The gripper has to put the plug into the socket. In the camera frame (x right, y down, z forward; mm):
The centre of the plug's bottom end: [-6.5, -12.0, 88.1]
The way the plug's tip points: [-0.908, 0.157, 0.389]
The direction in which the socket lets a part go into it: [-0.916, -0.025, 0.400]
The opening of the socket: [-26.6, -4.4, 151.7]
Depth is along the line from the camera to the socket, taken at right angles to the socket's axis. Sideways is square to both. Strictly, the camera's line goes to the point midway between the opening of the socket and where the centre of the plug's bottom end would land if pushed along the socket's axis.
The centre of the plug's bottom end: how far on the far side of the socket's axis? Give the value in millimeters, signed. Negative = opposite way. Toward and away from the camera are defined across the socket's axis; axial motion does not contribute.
-49.5
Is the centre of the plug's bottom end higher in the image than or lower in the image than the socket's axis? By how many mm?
higher, 11.9 mm
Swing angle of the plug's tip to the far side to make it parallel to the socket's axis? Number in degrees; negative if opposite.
+1
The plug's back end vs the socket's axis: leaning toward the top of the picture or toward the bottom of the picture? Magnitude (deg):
up, 10°
